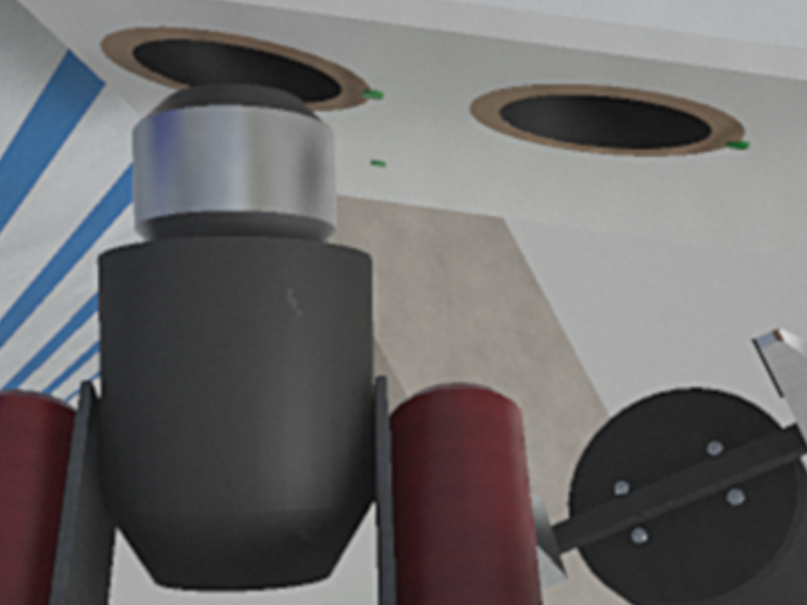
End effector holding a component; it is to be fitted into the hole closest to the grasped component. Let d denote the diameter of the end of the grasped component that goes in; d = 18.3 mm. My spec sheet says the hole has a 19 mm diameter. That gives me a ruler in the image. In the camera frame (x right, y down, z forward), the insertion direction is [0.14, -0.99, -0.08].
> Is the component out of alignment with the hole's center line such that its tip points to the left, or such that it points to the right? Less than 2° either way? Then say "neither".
left
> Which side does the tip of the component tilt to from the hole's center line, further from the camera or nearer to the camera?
further
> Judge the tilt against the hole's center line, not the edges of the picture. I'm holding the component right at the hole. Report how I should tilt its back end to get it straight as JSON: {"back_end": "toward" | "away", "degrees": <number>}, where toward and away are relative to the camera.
{"back_end": "away", "degrees": 5}
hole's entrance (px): (238, 73)
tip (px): (234, 107)
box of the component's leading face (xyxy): [163, 83, 304, 127]
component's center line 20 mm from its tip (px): (238, 327)
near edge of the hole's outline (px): (242, 45)
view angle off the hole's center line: 76°
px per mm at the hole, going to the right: 11.2
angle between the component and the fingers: 29°
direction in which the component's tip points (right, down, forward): [-0.02, -1.00, -0.01]
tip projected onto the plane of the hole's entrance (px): (238, 74)
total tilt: 10°
